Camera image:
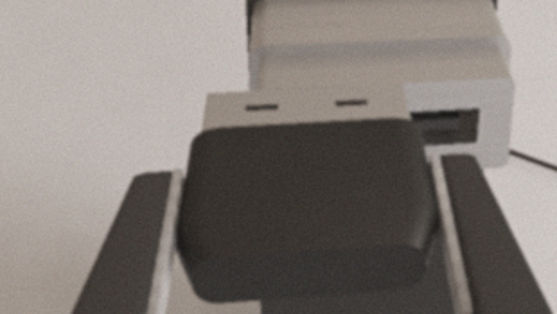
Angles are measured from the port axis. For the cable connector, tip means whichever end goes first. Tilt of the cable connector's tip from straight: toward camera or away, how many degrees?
Toward, 3.7°
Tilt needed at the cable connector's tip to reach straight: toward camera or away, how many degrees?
Away, 3.7°
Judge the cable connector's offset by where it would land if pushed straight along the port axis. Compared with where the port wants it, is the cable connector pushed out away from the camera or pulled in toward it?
Pulled in
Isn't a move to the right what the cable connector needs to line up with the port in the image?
Yes
